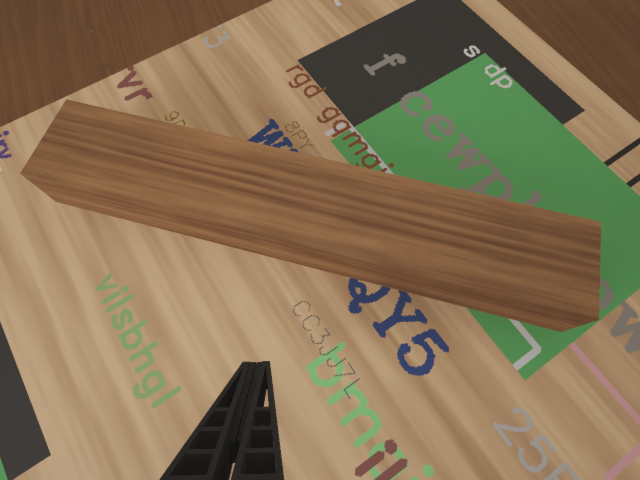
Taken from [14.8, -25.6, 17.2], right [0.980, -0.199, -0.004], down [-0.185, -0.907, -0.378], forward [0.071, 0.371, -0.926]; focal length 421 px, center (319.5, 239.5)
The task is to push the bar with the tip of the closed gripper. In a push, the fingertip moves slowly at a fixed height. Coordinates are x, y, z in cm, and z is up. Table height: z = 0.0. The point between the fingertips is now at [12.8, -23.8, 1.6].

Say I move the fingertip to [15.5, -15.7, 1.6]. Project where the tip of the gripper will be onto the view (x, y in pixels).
[291, 165]

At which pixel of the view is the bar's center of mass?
[303, 210]

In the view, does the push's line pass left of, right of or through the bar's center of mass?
Left of it

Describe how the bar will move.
It slides, and turns clockwise by about 15° (seen from above).

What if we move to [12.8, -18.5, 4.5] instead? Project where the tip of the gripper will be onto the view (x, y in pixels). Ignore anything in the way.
[222, 202]
